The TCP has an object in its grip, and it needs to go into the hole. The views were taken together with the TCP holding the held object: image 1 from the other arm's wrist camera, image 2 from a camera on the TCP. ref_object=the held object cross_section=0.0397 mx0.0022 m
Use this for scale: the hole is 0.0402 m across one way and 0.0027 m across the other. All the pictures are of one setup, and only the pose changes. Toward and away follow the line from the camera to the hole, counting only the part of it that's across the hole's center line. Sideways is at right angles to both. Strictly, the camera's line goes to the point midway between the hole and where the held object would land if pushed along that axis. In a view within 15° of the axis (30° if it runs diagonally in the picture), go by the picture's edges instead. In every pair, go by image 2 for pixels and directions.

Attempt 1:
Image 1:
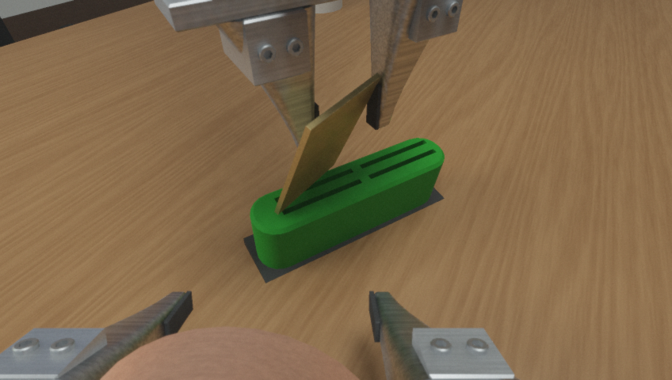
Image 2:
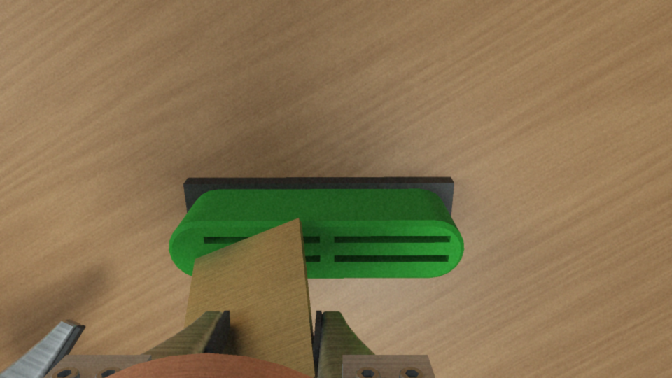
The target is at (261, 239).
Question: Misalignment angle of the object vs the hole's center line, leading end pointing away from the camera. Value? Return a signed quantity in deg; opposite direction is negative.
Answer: -11.5
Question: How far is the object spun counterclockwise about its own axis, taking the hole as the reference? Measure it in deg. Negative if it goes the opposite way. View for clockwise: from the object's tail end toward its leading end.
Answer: +22.6
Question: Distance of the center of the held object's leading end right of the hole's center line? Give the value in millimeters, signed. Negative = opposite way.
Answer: -4.5
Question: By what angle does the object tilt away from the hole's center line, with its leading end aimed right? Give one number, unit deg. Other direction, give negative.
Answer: -12.3
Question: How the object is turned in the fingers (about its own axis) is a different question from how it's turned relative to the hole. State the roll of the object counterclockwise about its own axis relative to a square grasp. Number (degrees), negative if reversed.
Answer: +21.8

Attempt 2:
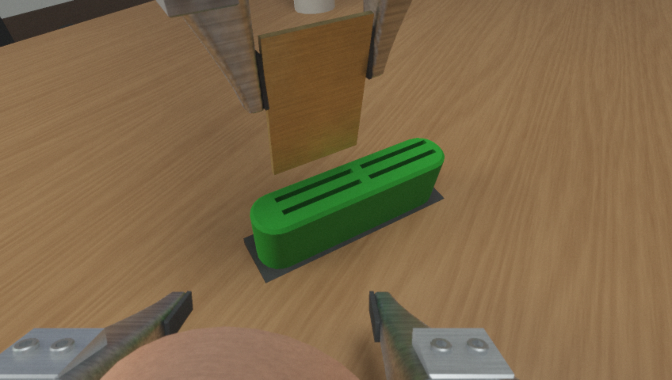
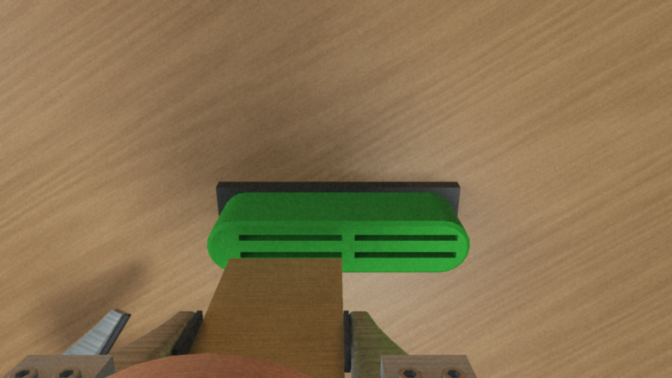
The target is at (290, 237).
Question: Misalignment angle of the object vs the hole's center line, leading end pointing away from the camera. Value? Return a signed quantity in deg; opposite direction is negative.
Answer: 0.0
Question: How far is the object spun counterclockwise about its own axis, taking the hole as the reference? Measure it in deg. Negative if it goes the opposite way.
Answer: 0.0
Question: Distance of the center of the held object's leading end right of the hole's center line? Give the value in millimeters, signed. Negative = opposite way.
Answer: 0.0
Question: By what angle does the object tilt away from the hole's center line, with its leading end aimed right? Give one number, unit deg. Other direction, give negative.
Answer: 0.0
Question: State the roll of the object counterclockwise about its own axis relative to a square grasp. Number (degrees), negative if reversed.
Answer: 0.0

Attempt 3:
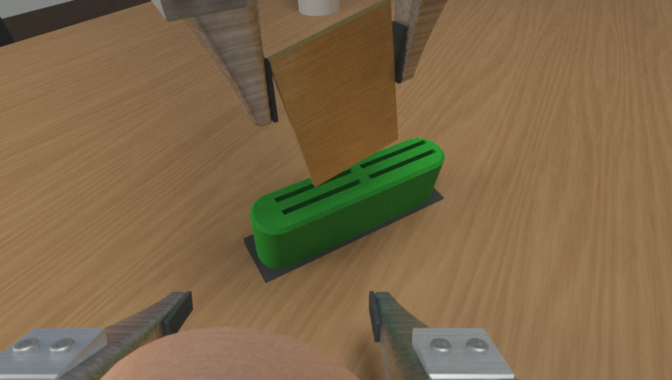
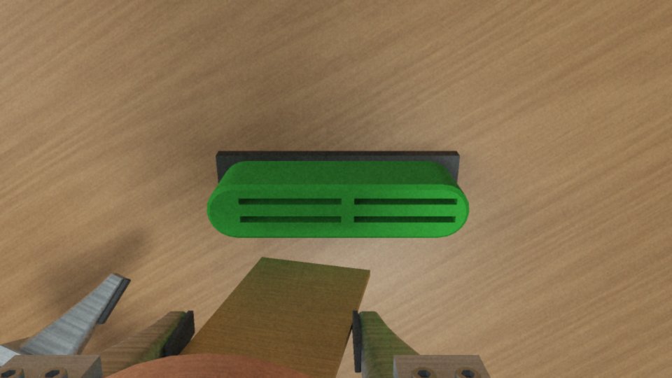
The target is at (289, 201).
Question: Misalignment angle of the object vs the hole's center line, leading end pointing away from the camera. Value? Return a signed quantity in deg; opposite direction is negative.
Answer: +0.3
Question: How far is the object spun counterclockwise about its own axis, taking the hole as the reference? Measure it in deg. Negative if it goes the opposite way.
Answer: 0.0
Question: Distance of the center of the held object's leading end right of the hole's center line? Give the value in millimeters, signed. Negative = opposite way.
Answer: +12.7
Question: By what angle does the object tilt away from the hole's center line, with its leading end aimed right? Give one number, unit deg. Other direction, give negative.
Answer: +13.8
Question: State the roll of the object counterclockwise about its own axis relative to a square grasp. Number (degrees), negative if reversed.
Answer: -0.3

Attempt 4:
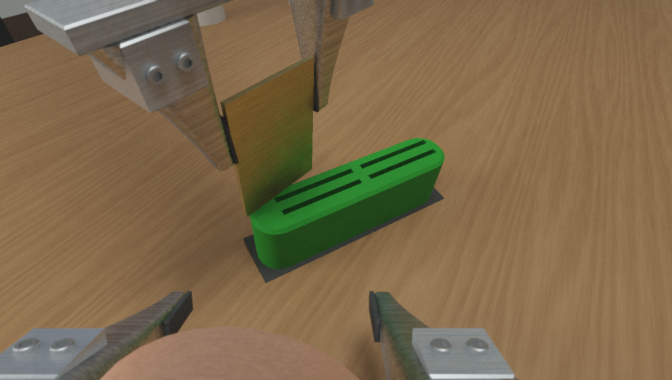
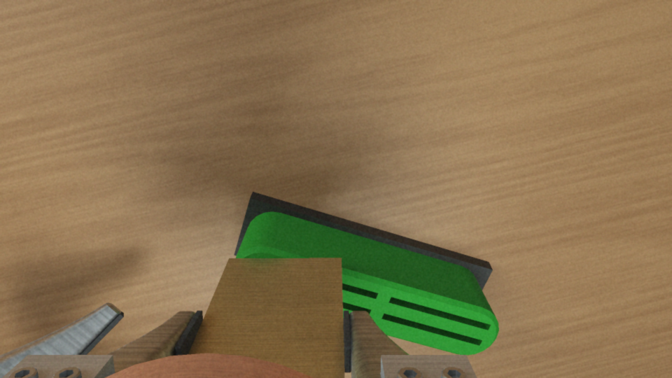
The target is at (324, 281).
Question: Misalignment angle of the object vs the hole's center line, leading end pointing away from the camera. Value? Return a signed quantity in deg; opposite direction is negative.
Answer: 0.0
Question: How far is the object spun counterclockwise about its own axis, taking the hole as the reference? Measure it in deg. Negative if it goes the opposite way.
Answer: +18.2
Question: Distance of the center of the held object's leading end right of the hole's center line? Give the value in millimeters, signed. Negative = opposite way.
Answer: -14.9
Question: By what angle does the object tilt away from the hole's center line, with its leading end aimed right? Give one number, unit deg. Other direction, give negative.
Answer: -0.2
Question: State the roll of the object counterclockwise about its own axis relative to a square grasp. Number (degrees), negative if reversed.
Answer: +0.1

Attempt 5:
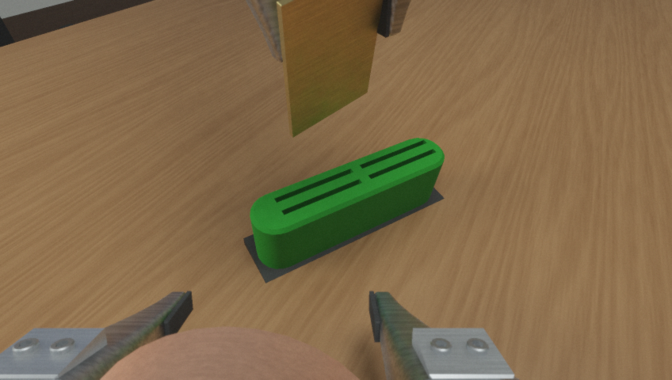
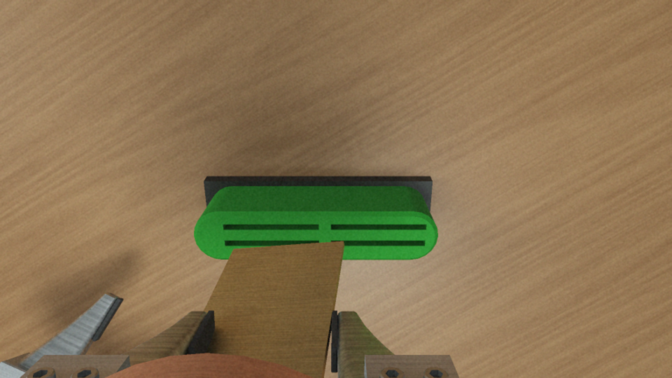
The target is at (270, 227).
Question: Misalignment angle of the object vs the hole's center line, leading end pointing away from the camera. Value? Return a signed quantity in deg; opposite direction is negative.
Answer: -11.3
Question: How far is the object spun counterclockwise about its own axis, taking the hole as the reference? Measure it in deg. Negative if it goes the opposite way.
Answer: +9.4
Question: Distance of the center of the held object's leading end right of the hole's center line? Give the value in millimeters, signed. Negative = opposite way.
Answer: +8.2
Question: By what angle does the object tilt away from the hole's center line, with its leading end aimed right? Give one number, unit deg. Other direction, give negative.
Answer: +3.6
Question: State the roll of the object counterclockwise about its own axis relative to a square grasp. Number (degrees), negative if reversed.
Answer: +10.0

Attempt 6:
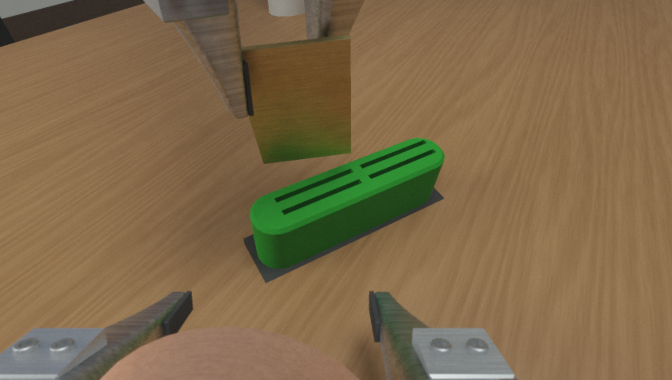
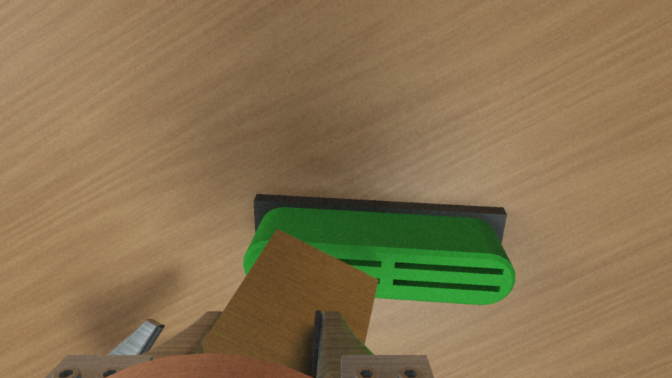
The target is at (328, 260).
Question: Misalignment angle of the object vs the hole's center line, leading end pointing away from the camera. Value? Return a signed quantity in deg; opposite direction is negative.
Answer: -3.8
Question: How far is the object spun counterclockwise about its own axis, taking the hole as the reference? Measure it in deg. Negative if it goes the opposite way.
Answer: -22.8
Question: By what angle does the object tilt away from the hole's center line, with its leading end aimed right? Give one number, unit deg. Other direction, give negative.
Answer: +7.4
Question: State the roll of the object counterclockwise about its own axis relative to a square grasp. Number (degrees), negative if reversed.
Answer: -24.0
